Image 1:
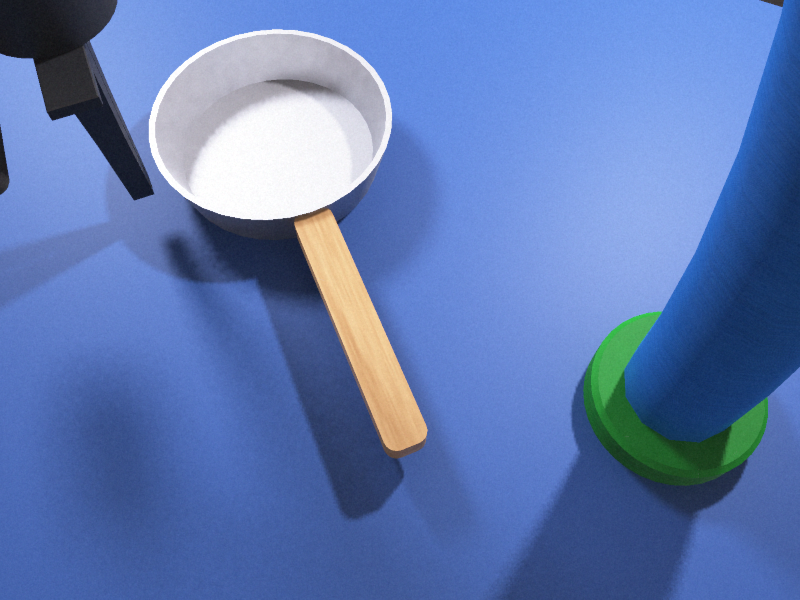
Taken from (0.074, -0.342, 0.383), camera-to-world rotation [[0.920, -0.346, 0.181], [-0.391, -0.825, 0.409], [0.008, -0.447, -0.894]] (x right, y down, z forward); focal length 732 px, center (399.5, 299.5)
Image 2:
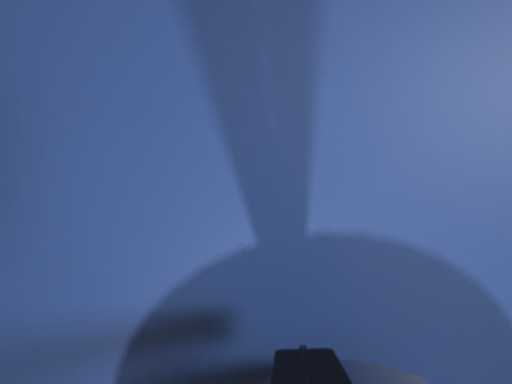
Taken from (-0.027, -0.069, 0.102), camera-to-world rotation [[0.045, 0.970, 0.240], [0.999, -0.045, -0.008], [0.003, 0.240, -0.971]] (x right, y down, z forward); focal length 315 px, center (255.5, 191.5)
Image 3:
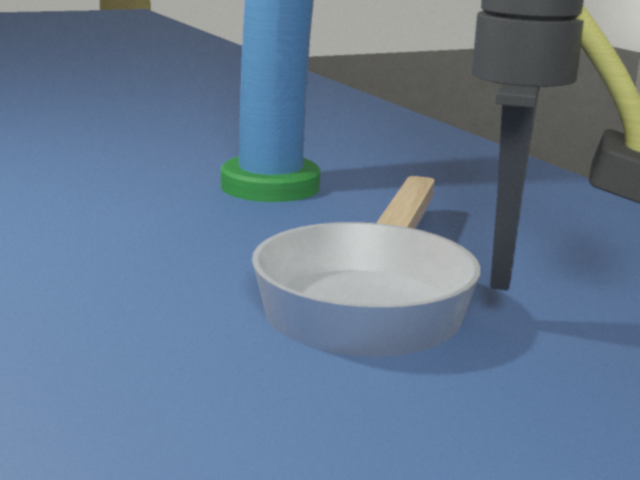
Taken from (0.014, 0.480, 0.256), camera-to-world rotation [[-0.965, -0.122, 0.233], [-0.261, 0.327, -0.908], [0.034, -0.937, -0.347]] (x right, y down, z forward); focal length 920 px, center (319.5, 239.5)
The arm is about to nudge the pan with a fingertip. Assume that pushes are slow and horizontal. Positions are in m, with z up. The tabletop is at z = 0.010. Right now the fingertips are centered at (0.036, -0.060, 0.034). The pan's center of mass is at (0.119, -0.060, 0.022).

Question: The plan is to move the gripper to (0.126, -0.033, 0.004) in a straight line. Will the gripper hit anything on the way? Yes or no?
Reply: Yes
